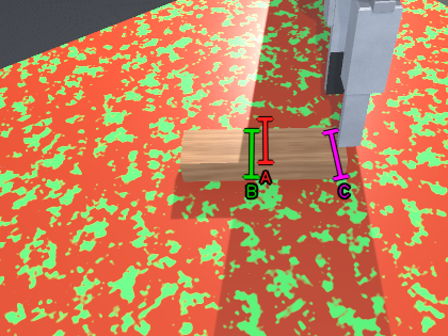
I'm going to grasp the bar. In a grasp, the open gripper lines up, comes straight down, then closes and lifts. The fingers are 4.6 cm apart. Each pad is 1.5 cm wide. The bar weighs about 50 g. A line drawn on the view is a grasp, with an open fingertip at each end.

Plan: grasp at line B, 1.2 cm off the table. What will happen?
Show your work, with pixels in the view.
Open fingertips: (251, 130) and (251, 177)
Way in: clear.
The fingers overlap it by 0.9 cm from their tips.
Width at the pads: 3.2 cm
Once gripped, the pads press on it head-on.
Weight: about 50 g
Center of mass: (263, 154), 0.9 cm horizontally from the middle of where it's gripped
The pads can hold that.
Answer: It's held firmly, and lifts cleanly.
